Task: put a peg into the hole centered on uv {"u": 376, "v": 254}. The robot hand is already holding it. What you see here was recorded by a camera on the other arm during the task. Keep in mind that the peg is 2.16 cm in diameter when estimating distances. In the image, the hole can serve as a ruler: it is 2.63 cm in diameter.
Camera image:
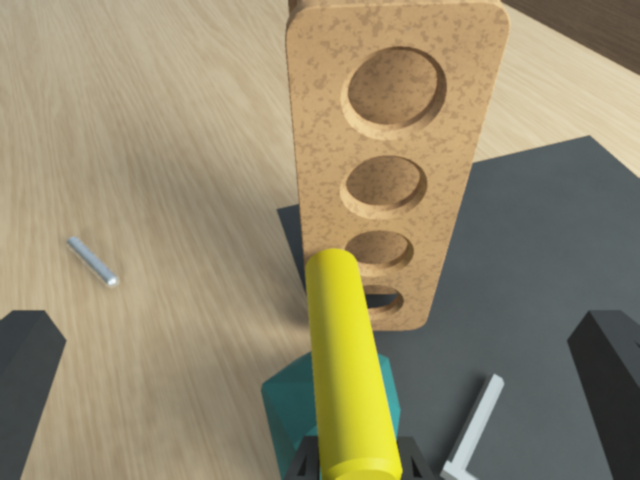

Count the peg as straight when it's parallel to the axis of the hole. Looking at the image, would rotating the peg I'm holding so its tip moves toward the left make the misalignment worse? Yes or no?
Yes
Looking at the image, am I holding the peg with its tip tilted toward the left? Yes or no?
Yes
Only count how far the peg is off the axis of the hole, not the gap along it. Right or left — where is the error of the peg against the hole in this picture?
Left
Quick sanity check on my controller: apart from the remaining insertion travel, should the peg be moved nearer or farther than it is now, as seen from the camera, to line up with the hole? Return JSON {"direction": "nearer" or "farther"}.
{"direction": "nearer"}
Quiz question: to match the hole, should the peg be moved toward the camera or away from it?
Toward it
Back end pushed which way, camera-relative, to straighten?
Away from the camera.
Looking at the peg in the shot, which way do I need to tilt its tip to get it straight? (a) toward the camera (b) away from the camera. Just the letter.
a
